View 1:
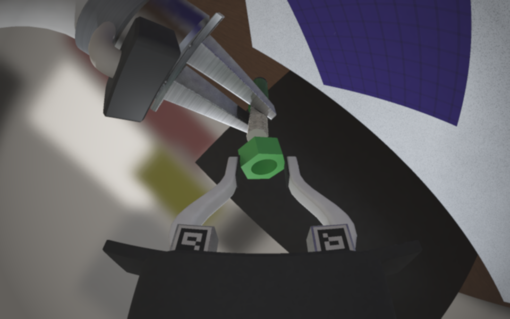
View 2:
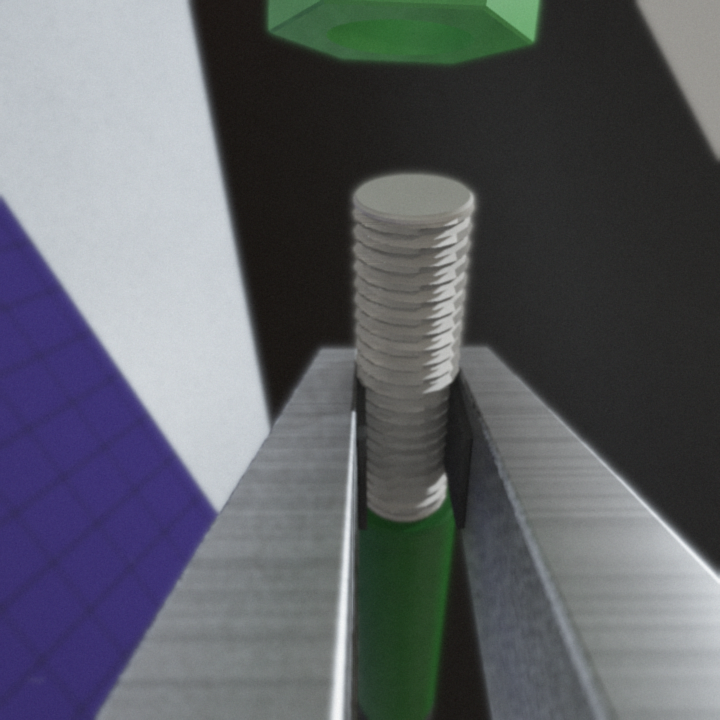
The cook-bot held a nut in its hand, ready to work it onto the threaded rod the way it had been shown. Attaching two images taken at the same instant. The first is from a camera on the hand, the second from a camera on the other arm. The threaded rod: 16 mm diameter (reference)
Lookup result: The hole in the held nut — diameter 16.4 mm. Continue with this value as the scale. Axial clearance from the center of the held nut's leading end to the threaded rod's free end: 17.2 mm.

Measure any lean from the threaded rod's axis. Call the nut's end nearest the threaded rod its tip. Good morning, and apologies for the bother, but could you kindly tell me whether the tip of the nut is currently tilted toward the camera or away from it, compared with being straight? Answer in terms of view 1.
Toward
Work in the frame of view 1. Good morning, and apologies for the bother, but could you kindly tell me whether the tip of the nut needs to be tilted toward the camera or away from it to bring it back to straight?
Away
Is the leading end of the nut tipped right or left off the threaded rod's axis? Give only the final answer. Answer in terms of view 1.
left
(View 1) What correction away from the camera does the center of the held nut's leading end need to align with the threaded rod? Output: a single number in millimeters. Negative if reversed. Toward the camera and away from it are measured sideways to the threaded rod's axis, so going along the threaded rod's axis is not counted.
0.8
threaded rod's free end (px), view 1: [257, 137]
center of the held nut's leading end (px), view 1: [260, 150]
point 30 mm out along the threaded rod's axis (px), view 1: [256, 163]
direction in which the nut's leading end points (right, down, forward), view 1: [-0.18, -0.79, 0.59]
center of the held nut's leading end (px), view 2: [400, 39]
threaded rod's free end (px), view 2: [413, 193]
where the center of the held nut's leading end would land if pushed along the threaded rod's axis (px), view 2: [397, 190]
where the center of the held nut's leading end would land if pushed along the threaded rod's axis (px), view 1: [260, 136]
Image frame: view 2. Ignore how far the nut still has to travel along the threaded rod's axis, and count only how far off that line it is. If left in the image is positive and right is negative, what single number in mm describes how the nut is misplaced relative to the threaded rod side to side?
+2.0 mm
